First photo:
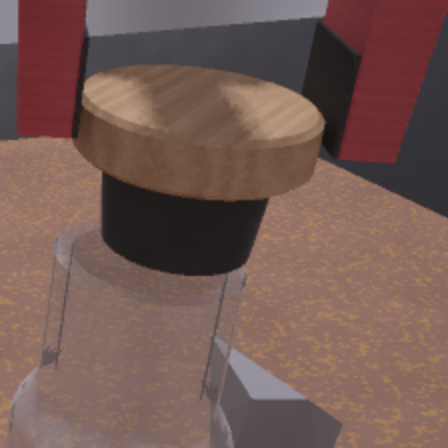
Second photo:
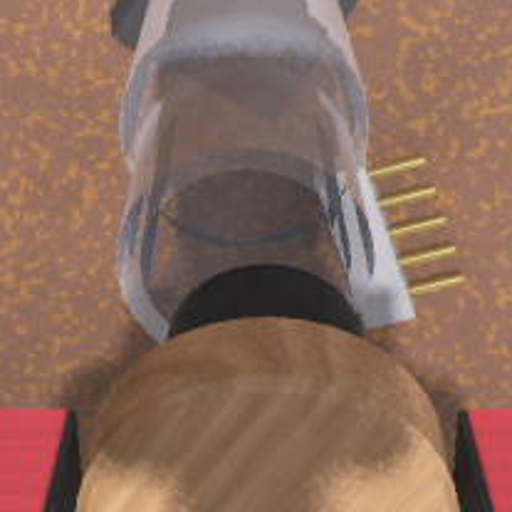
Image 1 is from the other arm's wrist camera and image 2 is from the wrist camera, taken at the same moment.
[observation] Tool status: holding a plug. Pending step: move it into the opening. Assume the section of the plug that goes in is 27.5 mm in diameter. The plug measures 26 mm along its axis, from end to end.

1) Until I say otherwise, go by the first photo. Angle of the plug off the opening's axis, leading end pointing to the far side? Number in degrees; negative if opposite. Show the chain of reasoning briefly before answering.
If it were straight, the plug would be seen about 66° from end-on
It's seen about 65° from end-on
Its tail end leans 66 - 65 = 1° to the near side, so its leading end points to the far side
Answer: 1

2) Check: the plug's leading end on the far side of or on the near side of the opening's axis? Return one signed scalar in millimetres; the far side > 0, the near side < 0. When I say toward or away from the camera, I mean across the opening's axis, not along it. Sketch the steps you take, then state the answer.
The first photo: leading end at [174, 240], opening at [148, 258]
The second photo: leading end at [265, 346], opening at [245, 263]
Let g be the gap along the axis, d the offset away from the first photo's camera, and s the offset to the right in the first photo
s ≈ 3.7 mm
In the first photo it looks 3.9 mm out along the axis: 0.91 g + 0.42 d = 3.9
In the second photo it looks 9.8 mm out along the axis: 0.59 g - 0.79 d + 0.17 s = 9.8
Solving: g = 7.2 mm, d = -6.3 mm
Answer: -6.3

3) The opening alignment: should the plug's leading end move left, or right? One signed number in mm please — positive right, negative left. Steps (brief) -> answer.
Leading end at [174, 240], opening at [148, 258]
Gap along the axis ≈ 7.2 mm
Pushed straight in, it lands at [167, 277]
Its miss has a component of 21.9 px right
Scale that way ≈ 5.86 px/mm
Offset = 21.9 / 5.86 = 3.7 mm
Answer: -3.7

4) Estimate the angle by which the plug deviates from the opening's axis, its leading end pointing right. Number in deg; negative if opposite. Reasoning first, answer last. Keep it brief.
Leading end at [174, 240]
20 mm back along its center line: [192, 131]
If it were straight, that would be at [194, 130]
The difference has a component of 1.5 px left
At about 6.38 px/mm, that's 1.5 / 6.38 = 0.2 mm
Its tail end leans asin(0.2 / 20) = 1° that way, so its leading end points right
Answer: 1

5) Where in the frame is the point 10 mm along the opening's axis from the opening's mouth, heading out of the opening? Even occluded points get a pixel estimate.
[157, 208]

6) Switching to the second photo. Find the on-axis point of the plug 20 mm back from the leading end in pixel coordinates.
[266, 489]

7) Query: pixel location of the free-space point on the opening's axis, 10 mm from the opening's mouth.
[246, 316]

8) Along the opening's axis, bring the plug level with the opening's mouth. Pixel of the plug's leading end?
[263, 307]

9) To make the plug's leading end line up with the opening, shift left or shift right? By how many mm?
left, 2.3 mm

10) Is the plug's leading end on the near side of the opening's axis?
no
